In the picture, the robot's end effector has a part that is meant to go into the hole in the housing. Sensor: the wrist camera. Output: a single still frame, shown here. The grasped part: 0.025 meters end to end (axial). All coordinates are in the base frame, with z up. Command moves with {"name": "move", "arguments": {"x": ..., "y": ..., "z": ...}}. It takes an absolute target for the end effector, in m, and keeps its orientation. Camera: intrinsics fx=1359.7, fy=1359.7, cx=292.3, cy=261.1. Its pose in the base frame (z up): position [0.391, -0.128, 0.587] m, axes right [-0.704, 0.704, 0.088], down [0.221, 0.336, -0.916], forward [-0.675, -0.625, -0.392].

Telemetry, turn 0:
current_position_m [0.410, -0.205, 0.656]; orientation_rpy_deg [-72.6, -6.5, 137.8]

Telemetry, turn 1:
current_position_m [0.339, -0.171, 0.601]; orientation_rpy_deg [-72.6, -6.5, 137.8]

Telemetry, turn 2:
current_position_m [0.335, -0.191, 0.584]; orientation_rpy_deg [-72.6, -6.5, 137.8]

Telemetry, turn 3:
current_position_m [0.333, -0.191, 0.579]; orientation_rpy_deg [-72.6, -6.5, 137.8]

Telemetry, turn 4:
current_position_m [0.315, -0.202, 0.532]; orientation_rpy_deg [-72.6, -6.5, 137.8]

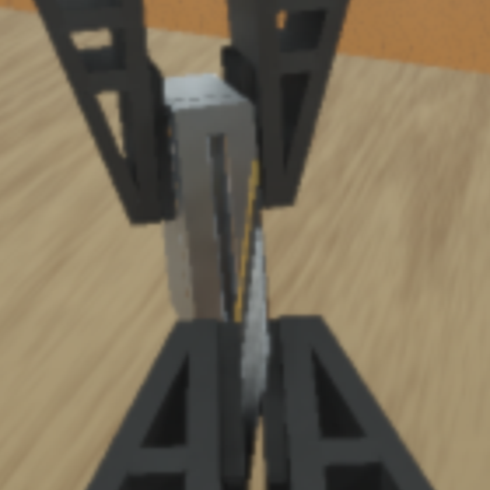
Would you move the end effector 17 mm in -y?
{"name": "move", "arguments": {"x": 0.315, "y": -0.219, "z": 0.532}}
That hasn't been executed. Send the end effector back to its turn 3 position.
{"name": "move", "arguments": {"x": 0.333, "y": -0.191, "z": 0.579}}
